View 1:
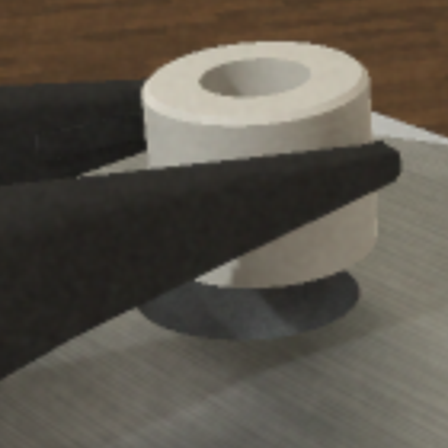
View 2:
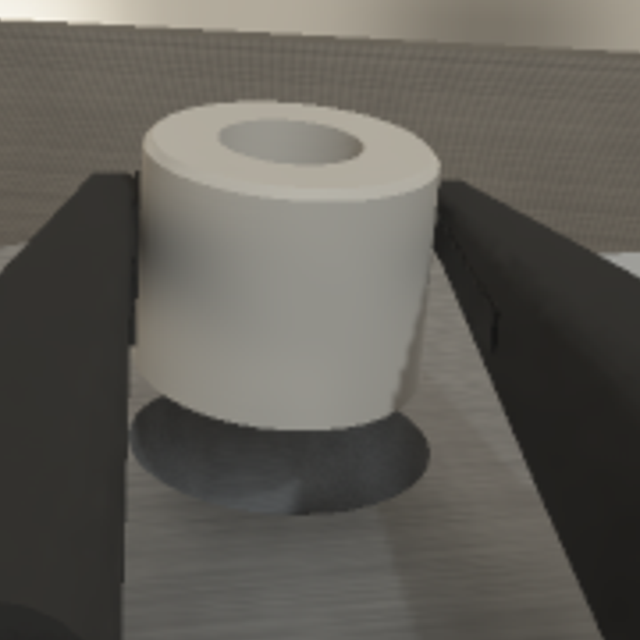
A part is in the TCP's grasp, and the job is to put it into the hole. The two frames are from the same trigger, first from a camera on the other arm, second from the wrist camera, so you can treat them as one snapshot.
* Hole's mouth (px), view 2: (277, 438)

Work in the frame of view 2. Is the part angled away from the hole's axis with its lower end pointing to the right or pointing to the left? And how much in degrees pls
Left, 2 degrees

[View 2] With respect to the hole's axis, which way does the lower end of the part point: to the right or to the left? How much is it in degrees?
Left, 2 degrees
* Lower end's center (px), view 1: (267, 238)
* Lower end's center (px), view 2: (275, 357)
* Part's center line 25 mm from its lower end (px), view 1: (255, 86)
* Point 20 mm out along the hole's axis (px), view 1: (243, 170)

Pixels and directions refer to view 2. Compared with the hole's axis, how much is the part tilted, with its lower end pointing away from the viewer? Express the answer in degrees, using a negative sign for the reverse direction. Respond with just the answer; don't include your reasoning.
+3

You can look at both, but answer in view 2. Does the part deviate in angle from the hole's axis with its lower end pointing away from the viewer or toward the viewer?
Away
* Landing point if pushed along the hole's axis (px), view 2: (273, 423)
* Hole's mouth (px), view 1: (247, 292)
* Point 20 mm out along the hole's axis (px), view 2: (283, 270)
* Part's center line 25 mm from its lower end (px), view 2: (290, 152)
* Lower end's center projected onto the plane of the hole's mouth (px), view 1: (269, 287)

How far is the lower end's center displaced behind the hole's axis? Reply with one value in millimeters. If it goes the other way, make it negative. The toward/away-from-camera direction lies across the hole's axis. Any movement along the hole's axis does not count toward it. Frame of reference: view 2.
+3.7

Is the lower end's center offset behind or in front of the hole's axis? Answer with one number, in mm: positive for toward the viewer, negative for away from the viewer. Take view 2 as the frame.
-3.7
